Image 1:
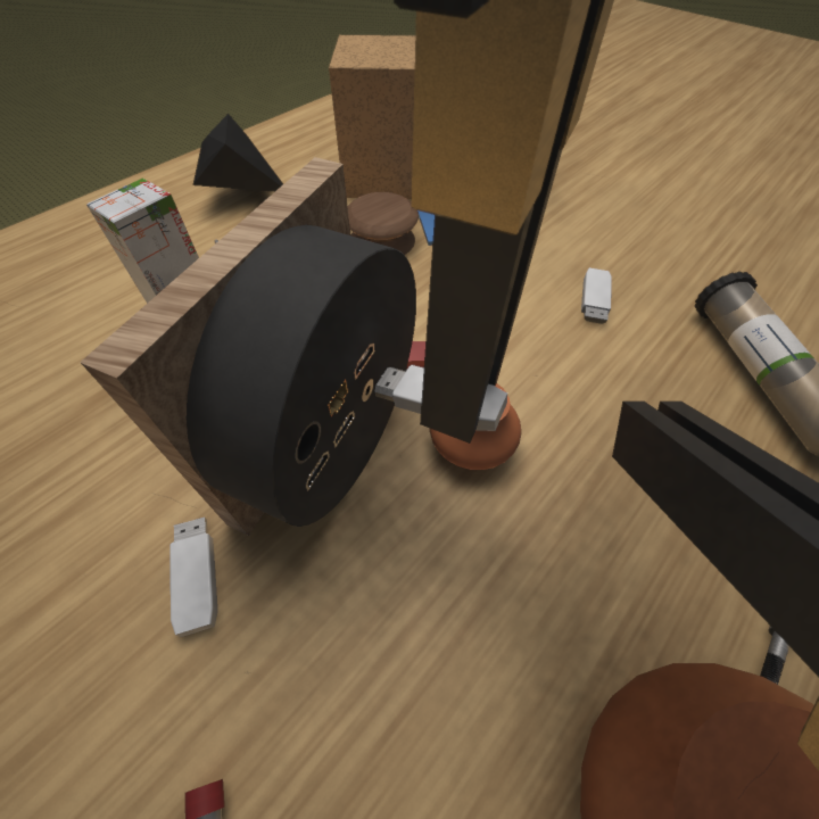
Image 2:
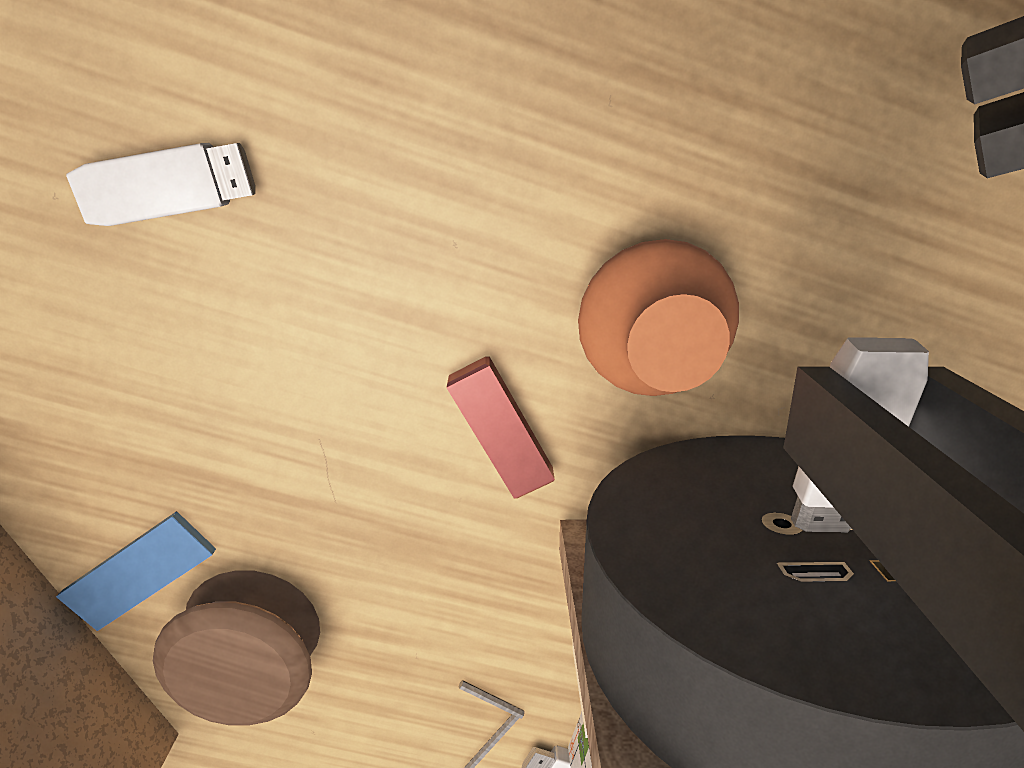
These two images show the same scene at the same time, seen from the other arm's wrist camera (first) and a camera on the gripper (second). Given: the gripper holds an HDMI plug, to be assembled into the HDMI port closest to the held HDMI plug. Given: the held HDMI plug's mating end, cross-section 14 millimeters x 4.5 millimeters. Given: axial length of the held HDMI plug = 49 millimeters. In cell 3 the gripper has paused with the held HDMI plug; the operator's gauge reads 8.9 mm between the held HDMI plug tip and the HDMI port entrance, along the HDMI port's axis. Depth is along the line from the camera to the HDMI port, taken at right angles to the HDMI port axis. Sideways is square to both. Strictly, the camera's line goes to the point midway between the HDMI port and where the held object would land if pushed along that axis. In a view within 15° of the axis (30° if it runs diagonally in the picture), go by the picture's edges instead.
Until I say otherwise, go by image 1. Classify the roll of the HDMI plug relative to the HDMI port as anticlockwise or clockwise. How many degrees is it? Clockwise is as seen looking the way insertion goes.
1° clockwise
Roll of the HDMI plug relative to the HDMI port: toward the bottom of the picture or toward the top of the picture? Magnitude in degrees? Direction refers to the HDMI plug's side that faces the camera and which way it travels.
1° up
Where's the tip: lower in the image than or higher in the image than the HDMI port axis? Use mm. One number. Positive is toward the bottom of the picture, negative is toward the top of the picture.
5
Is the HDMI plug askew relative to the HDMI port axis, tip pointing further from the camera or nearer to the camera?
further
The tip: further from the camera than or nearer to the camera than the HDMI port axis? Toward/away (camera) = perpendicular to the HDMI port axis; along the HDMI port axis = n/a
further
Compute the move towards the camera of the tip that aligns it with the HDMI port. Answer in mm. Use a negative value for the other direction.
3
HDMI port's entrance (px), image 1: [364, 359]
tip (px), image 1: [382, 380]
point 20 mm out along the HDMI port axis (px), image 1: [410, 375]
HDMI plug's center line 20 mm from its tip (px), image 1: [428, 392]
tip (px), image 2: [823, 526]
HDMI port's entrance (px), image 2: [817, 571]
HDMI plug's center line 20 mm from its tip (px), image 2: [846, 459]
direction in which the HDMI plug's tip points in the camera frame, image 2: [-0.02, 0.86, 0.51]
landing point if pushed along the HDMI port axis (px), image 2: [816, 557]
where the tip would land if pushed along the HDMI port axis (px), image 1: [362, 372]
